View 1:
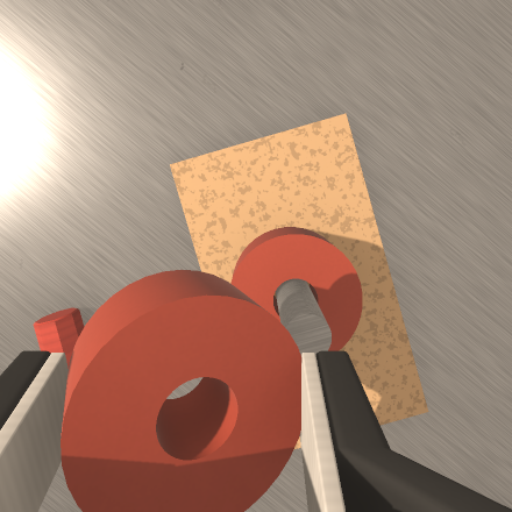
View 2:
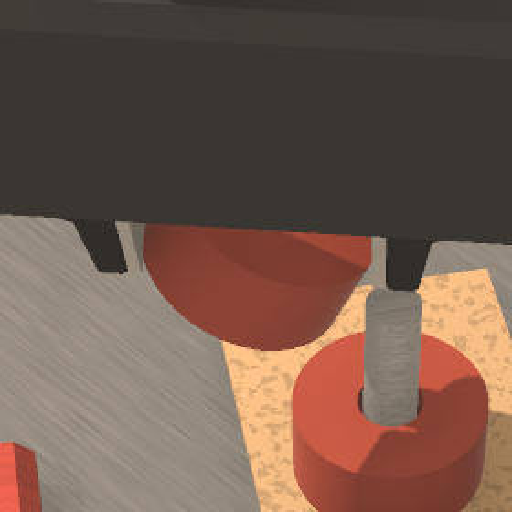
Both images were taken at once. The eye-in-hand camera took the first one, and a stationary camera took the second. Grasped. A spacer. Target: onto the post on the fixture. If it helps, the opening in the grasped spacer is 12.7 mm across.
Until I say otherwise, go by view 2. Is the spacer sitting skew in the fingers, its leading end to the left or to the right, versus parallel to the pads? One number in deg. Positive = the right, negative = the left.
-23

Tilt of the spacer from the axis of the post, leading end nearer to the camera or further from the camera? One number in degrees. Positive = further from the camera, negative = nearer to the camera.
3

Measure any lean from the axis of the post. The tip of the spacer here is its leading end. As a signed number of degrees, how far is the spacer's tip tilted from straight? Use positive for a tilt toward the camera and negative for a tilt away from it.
-3°
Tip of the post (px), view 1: [307, 337]
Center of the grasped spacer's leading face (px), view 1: [175, 366]
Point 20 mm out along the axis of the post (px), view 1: [323, 384]
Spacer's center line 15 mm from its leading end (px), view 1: [193, 408]
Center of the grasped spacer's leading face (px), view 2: [243, 265]
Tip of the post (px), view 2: [393, 303]
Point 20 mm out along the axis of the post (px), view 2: [396, 222]
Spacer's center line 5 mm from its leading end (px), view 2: [253, 247]
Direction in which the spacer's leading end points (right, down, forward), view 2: [-0.39, 0.51, 0.77]
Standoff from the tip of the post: 9.3 mm
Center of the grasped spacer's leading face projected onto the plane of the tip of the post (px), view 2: [244, 302]
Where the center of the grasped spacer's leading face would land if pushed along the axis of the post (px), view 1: [183, 346]
